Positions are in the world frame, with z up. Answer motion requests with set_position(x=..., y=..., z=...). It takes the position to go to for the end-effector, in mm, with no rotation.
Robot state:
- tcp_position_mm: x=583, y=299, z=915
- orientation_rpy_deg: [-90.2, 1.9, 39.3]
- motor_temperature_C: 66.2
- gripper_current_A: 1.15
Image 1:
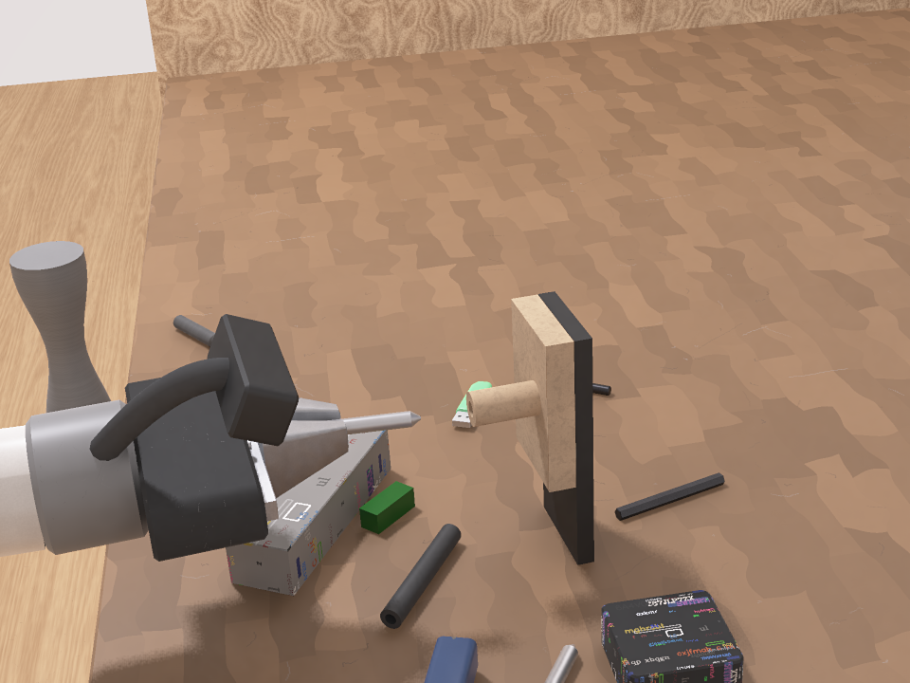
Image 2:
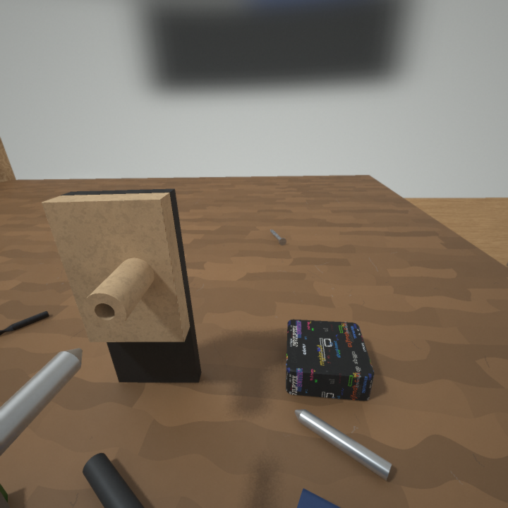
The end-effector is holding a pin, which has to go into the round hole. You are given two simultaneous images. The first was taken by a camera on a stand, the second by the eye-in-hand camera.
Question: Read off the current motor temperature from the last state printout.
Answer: 66.2 C
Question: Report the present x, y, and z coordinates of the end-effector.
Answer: x=583, y=299, z=915
